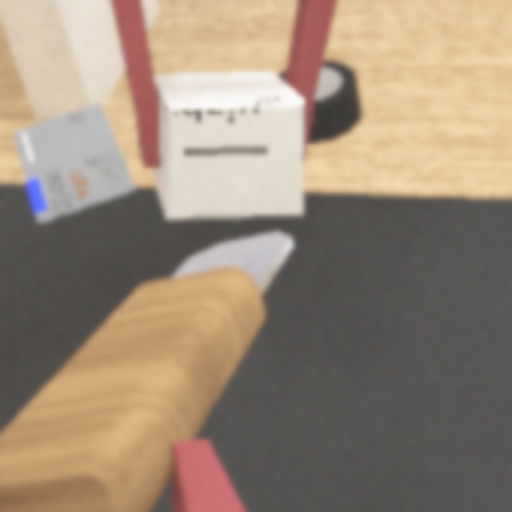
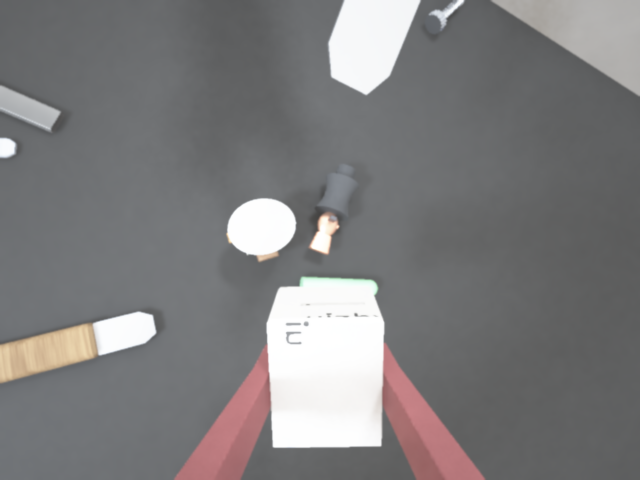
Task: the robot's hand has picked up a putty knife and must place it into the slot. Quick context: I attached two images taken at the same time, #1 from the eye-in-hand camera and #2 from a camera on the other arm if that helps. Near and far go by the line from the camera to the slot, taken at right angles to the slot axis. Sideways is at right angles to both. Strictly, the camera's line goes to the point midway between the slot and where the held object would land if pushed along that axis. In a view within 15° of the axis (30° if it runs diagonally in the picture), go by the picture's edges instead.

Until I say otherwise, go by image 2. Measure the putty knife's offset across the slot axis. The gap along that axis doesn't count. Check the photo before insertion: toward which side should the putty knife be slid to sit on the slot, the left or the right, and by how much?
The left, 6 mm
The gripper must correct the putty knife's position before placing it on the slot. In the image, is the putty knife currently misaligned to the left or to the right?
To the right
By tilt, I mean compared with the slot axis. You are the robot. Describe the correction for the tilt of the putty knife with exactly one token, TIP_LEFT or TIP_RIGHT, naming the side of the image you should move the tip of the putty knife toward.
TIP_RIGHT
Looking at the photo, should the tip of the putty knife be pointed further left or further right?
It should be pointed further right.
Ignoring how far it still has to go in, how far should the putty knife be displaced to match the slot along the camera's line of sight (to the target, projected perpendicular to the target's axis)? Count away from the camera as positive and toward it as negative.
-1 mm
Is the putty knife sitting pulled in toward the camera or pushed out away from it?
Pushed out away from the camera, 1 mm.
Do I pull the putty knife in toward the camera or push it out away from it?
Pull it in toward the camera, 1 mm.
